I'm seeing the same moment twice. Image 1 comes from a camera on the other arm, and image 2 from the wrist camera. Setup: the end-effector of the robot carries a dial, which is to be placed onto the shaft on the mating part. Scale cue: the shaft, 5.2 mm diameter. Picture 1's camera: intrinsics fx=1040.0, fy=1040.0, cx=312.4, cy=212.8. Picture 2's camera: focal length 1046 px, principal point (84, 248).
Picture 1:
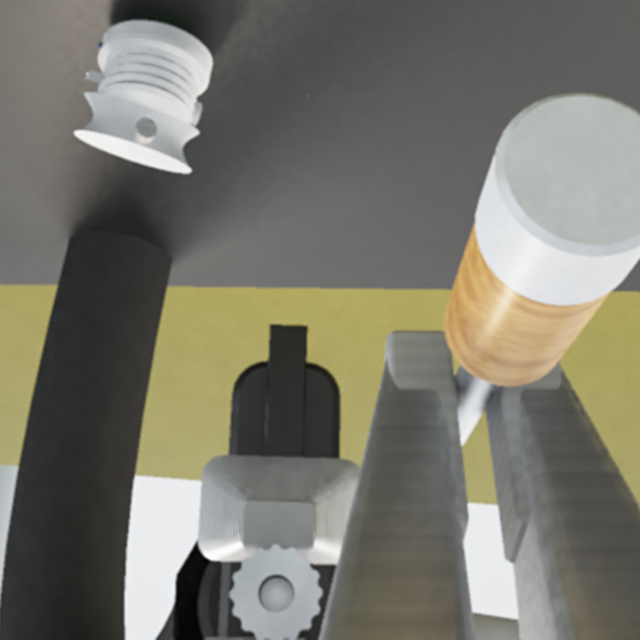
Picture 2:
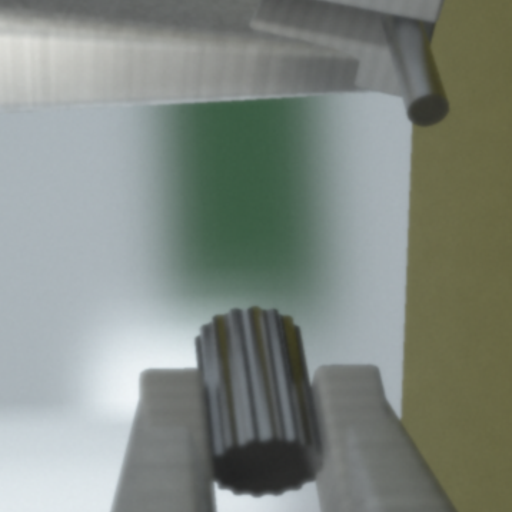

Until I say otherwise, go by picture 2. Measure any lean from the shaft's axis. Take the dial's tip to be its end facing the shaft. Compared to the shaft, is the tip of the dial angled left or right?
Left.
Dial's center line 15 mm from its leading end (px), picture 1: (276, 595)
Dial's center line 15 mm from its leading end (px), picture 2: (261, 437)
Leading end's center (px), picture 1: (276, 593)
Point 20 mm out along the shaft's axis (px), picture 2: (461, 221)

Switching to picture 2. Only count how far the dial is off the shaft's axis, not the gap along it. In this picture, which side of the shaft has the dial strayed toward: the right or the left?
It has strayed toward the left.

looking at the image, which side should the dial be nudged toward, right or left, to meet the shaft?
right

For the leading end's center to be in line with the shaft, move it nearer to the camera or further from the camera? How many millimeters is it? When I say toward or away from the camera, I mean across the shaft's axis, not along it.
Nearer, 18 mm

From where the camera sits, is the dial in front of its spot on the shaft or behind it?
behind
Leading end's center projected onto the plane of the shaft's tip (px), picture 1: (270, 584)
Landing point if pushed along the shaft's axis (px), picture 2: (239, 246)
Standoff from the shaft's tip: 17 mm
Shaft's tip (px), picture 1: (450, 431)

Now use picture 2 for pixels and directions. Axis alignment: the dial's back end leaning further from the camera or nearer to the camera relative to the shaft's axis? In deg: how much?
Further, 2.7 degrees
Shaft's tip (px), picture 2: (428, 110)
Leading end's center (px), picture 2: (247, 339)
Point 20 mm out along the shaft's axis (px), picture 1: (436, 457)

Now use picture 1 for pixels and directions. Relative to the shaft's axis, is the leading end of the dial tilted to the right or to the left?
Right

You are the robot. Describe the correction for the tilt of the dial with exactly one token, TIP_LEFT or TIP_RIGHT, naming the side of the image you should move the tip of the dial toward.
TIP_LEFT

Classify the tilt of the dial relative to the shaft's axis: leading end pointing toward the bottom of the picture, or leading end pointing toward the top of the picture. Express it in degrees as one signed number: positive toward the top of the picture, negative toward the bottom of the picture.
-2.8

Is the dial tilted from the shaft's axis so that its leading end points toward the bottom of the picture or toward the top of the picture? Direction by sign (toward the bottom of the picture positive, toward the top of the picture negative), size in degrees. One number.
+2.8
